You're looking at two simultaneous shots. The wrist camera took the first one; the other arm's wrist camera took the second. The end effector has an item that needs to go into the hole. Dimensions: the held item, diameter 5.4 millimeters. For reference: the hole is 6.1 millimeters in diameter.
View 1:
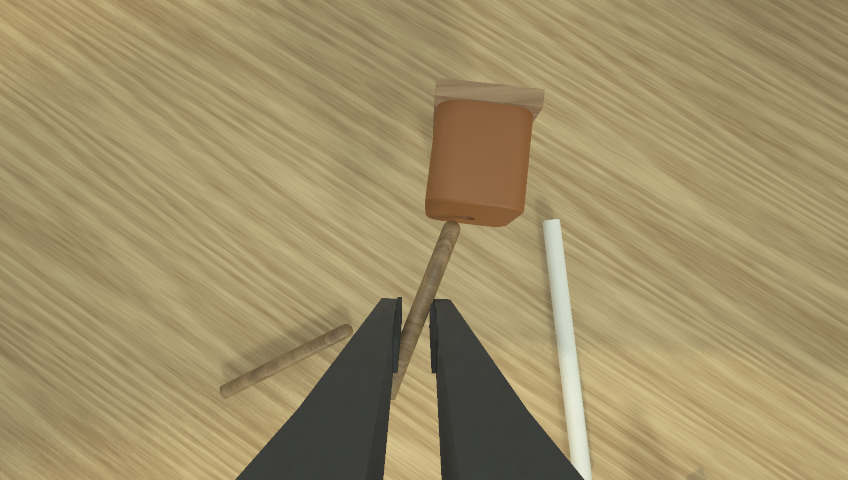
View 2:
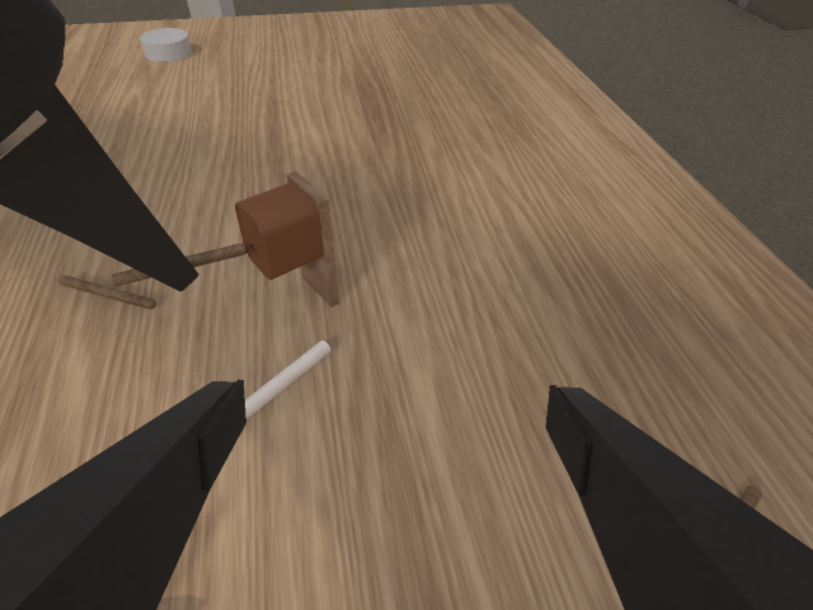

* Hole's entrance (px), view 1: (465, 217)
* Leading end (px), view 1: (454, 221)
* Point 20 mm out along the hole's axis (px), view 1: (457, 283)
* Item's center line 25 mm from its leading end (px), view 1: (424, 298)
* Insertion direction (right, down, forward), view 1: [0.12, -0.99, 0.11]
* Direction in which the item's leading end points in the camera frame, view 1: [0.37, -0.92, 0.10]
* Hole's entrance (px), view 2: (253, 249)
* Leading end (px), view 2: (247, 247)
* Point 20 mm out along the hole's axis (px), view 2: (210, 268)
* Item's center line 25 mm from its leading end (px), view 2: (188, 262)
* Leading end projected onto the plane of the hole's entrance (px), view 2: (250, 246)
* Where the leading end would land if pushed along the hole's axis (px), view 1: (455, 216)

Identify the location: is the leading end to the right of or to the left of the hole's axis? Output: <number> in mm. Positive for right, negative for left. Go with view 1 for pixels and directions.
-3.0

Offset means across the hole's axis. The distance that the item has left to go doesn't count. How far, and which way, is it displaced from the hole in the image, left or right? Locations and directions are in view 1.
3.0 mm left

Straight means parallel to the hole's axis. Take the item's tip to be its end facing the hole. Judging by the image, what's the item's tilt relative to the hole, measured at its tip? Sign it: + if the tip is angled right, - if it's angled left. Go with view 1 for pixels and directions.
15°
